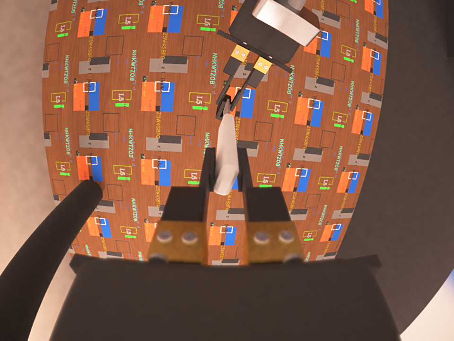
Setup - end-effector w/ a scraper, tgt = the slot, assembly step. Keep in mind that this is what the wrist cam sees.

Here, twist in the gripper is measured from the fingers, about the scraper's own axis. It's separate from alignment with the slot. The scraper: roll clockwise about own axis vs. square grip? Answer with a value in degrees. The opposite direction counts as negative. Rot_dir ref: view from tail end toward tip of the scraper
20

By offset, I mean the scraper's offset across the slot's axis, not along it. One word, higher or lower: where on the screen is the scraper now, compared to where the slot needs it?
higher

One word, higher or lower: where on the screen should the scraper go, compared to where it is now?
lower

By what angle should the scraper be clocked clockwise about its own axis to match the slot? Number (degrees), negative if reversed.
3

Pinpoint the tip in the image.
[226, 103]

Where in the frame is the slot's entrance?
[223, 111]

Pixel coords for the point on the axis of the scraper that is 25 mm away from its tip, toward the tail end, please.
[226, 108]

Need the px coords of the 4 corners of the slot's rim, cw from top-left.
[224, 105], [226, 106], [222, 117], [220, 116]

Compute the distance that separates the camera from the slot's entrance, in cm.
29.0 cm

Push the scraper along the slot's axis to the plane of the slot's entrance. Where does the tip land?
[226, 97]

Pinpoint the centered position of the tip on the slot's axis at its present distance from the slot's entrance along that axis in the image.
[223, 118]

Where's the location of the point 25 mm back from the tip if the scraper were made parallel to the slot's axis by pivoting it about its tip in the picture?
[226, 108]
